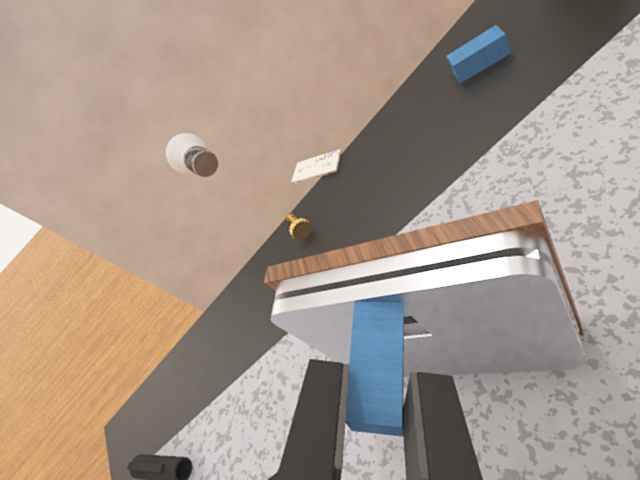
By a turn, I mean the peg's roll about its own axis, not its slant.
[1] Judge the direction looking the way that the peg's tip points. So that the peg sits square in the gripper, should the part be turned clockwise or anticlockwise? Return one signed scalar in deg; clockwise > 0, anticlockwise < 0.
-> +9
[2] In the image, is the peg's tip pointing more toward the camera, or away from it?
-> away
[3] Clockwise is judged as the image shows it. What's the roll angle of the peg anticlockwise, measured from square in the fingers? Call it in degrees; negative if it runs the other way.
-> +9
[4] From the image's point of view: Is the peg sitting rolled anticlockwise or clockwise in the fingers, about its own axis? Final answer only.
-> anticlockwise
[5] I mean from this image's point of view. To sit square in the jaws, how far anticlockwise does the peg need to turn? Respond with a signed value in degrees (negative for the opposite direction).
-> -9
